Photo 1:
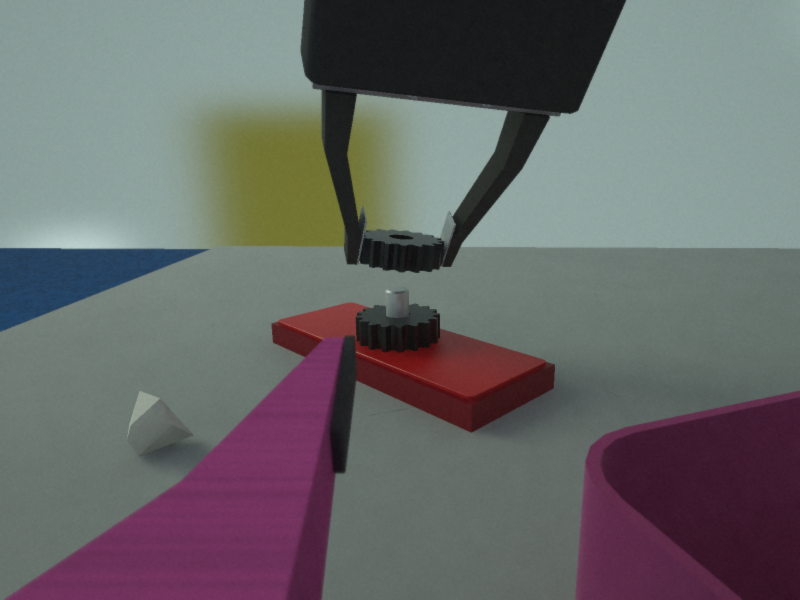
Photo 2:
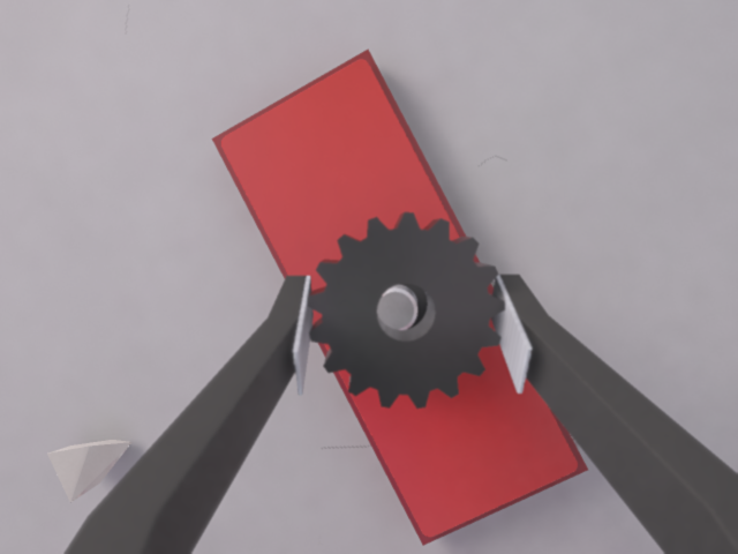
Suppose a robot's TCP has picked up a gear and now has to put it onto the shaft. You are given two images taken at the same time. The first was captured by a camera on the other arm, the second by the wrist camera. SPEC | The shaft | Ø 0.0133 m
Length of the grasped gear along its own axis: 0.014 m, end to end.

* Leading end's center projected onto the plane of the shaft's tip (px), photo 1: (399, 287)
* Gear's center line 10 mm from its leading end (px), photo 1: (400, 244)

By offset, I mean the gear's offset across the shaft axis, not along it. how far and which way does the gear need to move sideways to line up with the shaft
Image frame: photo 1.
1.5 mm left

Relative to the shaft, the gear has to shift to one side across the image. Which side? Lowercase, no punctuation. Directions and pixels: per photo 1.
left
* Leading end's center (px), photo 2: (401, 304)
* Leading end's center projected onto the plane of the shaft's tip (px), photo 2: (403, 299)
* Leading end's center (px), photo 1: (399, 262)
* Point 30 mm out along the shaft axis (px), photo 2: (390, 323)
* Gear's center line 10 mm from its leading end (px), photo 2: (404, 309)
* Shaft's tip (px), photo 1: (397, 289)
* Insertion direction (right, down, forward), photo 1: [0.02, 0.97, 0.26]

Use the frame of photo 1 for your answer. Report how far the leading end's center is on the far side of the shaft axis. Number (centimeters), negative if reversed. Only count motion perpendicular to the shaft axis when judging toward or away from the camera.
0.37

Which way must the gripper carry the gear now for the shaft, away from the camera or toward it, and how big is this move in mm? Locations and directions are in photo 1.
Toward the camera, 3.7 mm.
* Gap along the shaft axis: 1.46 cm

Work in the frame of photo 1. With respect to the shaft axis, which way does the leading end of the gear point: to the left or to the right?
Left

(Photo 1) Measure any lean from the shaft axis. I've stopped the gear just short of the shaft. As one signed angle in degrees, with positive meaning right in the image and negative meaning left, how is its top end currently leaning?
6°
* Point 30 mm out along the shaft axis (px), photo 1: (395, 236)
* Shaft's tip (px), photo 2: (395, 310)

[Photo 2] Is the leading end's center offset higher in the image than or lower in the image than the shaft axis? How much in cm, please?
0.32 cm higher

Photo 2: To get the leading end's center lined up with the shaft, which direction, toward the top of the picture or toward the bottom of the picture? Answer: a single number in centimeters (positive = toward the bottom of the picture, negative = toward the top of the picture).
0.32
